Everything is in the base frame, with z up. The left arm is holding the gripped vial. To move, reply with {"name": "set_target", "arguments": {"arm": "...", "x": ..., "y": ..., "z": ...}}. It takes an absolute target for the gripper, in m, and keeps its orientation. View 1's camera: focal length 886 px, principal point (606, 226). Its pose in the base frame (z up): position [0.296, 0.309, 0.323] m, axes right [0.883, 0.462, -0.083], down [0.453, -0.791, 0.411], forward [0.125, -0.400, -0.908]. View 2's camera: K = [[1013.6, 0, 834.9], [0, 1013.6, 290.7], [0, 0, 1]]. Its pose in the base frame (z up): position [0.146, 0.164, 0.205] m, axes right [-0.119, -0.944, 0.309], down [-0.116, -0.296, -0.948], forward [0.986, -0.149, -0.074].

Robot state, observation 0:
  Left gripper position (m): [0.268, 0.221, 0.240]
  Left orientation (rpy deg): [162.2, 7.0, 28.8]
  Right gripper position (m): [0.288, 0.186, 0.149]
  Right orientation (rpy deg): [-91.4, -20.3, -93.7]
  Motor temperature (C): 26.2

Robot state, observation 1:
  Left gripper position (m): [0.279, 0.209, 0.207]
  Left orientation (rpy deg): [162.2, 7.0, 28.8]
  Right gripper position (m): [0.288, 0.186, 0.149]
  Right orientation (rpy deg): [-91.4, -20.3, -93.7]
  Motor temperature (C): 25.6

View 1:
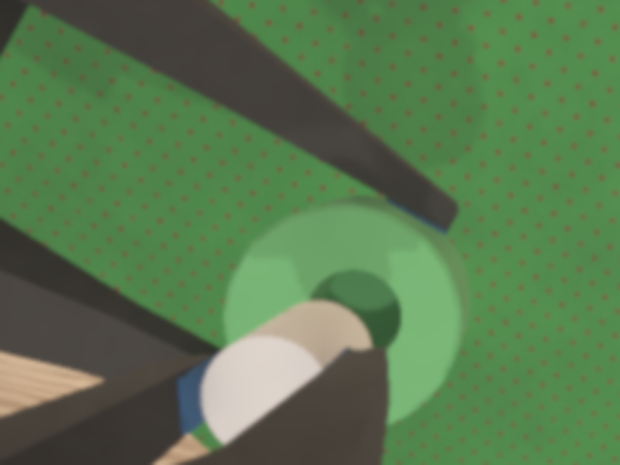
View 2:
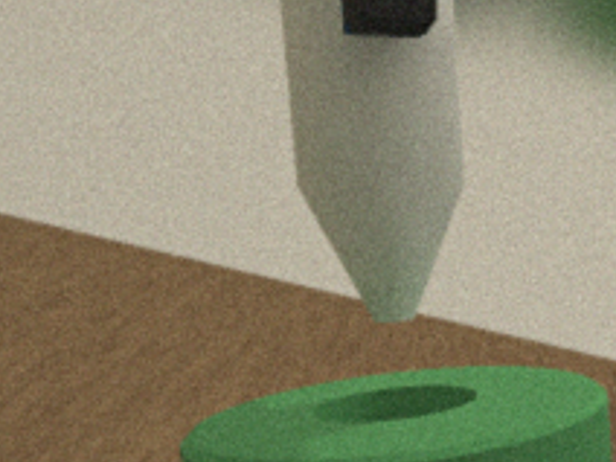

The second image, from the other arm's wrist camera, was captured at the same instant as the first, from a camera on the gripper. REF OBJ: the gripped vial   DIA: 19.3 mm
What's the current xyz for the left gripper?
[0.279, 0.209, 0.207]
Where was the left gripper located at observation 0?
[0.268, 0.221, 0.240]
